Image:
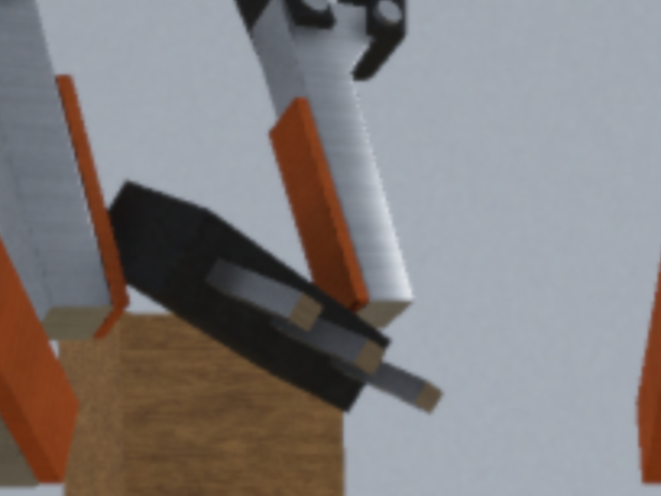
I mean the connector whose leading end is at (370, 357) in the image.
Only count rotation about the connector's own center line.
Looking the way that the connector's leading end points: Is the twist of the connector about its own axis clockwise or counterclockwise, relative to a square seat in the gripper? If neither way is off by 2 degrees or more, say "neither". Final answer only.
counterclockwise

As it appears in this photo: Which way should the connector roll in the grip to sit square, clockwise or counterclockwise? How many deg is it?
counterclockwise, 30.8 degrees

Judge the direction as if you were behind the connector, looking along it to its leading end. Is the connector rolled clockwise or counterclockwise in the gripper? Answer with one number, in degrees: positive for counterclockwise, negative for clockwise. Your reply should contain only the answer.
30.8

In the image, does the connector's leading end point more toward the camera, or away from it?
toward

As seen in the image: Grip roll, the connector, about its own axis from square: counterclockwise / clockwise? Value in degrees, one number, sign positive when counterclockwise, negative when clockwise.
-30.8
